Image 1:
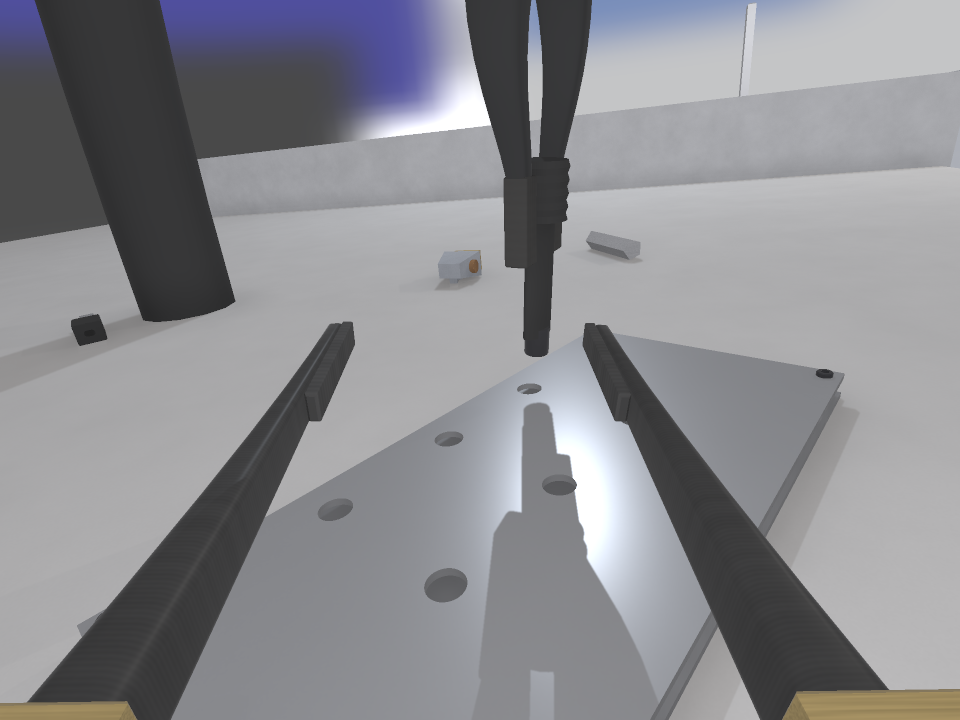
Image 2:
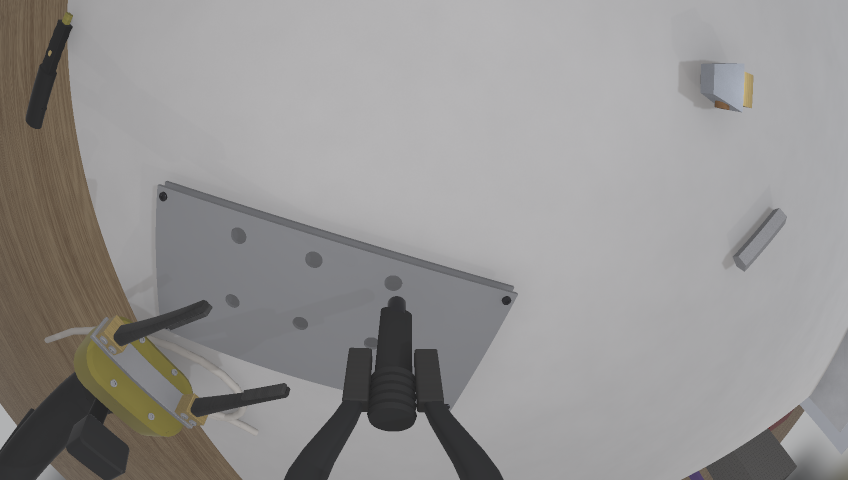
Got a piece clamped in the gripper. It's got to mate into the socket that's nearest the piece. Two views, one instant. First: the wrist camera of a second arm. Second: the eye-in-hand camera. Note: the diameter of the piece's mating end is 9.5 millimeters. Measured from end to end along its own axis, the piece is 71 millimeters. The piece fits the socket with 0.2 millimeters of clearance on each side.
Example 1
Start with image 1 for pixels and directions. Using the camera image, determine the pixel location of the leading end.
x=536, y=352

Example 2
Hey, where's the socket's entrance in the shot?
x=529, y=388

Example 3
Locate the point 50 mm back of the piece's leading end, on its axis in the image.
x=540, y=222

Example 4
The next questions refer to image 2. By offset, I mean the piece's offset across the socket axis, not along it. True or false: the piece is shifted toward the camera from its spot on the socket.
False

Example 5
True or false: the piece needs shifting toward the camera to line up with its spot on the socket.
True

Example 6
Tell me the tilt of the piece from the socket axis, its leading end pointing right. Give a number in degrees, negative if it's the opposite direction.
1

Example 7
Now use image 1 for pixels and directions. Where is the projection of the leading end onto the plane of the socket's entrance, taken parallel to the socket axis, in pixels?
x=538, y=387

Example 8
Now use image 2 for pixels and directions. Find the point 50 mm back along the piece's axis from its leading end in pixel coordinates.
x=393, y=378

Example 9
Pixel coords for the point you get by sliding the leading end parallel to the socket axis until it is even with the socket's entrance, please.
x=397, y=288

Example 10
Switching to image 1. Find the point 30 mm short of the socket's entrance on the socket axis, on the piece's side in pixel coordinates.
x=524, y=317

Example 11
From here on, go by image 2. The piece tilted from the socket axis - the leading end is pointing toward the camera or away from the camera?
toward

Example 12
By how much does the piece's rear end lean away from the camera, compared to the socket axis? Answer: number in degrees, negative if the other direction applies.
6

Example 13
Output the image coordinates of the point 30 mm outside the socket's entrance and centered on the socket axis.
x=391, y=314

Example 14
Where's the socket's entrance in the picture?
x=393, y=283

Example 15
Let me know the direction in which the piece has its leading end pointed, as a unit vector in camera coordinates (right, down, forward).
[-0.03, -0.48, 0.88]

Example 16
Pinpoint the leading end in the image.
x=396, y=303

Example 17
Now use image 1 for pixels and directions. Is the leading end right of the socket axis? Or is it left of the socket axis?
right
